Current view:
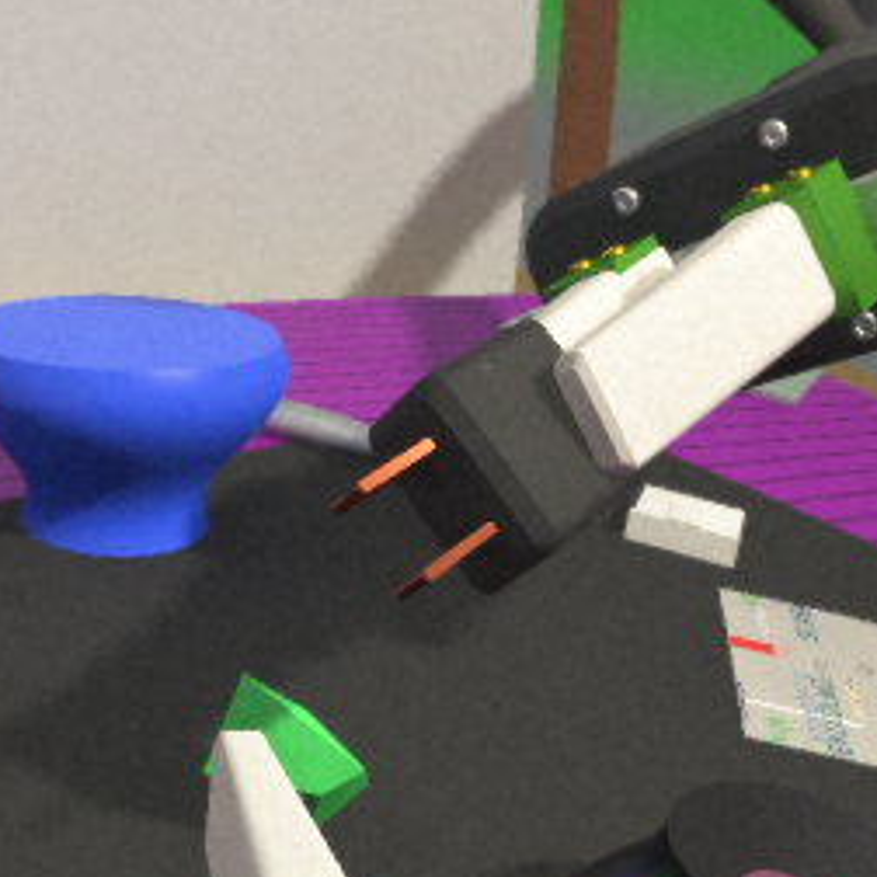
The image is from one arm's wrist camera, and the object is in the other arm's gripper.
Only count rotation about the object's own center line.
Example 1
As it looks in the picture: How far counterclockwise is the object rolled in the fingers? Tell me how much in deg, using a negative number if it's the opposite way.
+16
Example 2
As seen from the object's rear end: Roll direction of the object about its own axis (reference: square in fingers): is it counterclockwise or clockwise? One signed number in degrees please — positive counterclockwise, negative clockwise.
-16
